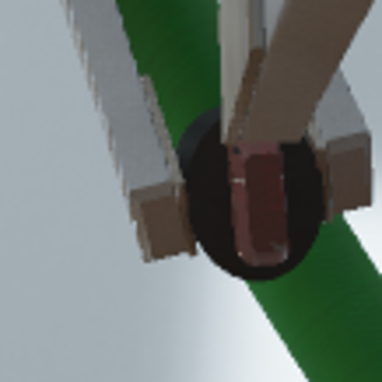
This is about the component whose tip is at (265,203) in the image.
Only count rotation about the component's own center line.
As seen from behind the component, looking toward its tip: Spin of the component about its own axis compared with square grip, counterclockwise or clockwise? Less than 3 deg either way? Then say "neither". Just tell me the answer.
Counterclockwise
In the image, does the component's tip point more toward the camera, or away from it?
Toward
